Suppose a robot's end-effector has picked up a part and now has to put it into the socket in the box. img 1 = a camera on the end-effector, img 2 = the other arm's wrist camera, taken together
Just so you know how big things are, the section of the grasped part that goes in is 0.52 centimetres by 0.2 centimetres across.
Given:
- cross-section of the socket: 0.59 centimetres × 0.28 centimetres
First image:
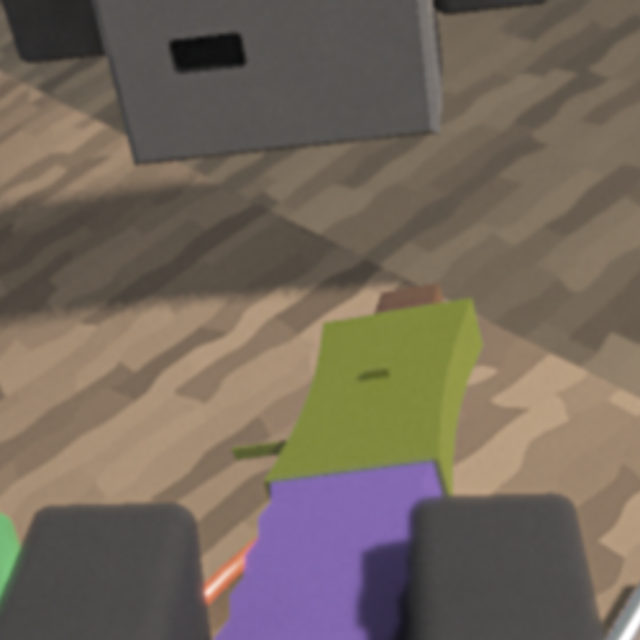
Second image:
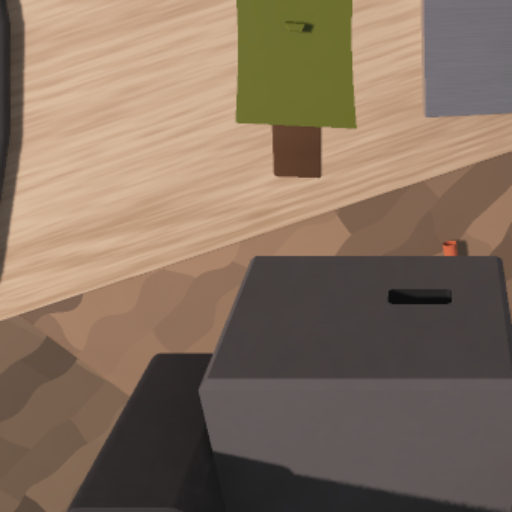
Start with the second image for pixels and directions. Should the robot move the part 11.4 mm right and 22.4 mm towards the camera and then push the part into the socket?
Not yet. Tilt the part's rear end 5° left and 2° away from the camera, pivoting on its tip. Twist it 8° clockwise, as seen from its rear end. Then make that move, and push it straight in.
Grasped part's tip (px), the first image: [412, 297]
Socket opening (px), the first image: [207, 53]
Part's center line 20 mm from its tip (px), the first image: [376, 428]
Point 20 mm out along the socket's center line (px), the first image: [163, 161]
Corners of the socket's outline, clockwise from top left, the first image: [166, 39], [241, 31], [248, 66], [174, 75]
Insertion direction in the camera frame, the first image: [0.06, -0.65, 0.76]
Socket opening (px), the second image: [420, 296]
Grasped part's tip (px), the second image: [297, 173]
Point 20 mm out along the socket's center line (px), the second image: [416, 67]
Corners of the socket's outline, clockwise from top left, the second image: [388, 289], [451, 289], [452, 304], [387, 304]
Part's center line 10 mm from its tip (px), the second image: [296, 80]
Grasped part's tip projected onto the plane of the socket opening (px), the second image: [301, 203]
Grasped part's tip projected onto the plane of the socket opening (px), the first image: [413, 277]
